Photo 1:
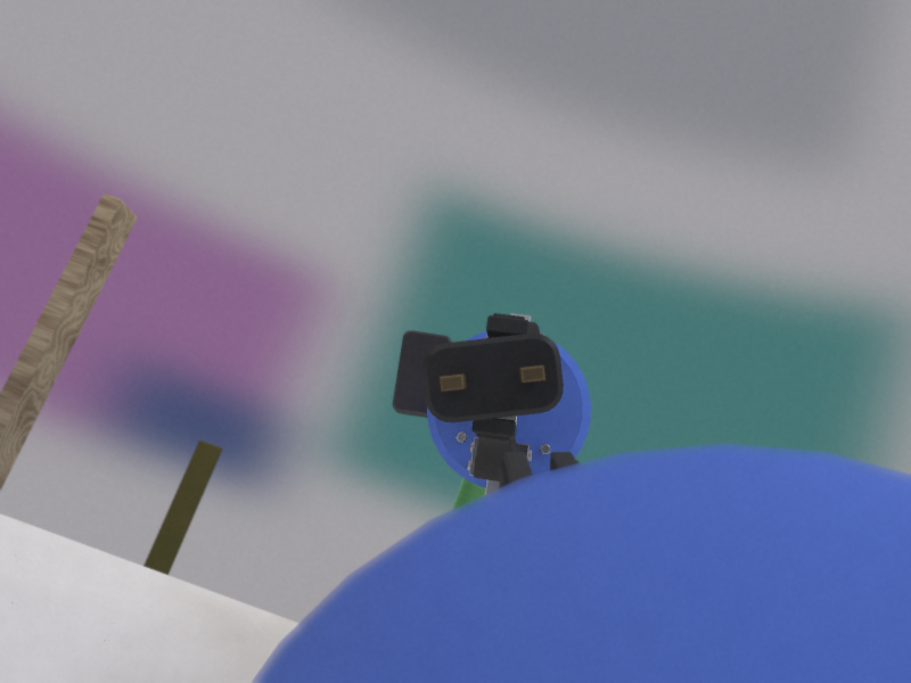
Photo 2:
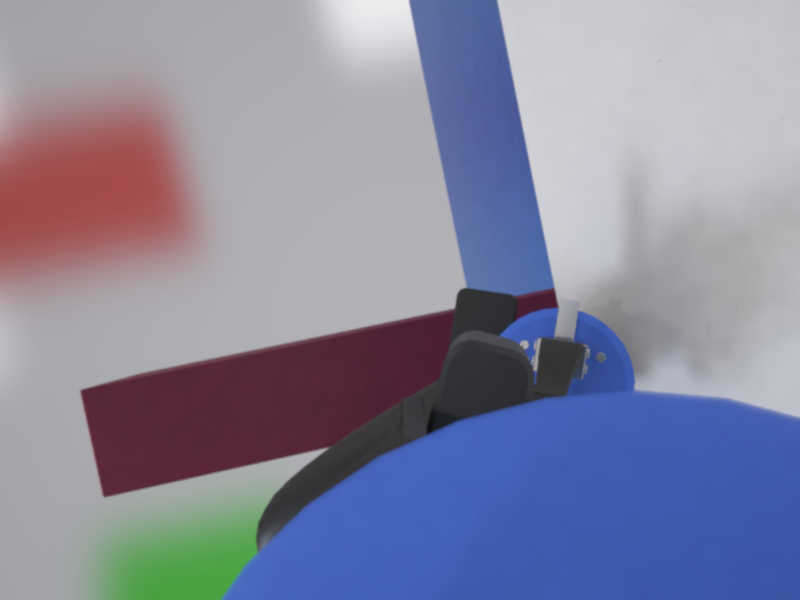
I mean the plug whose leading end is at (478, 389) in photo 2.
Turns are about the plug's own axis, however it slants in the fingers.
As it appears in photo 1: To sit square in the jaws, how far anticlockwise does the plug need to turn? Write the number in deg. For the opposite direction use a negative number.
-14
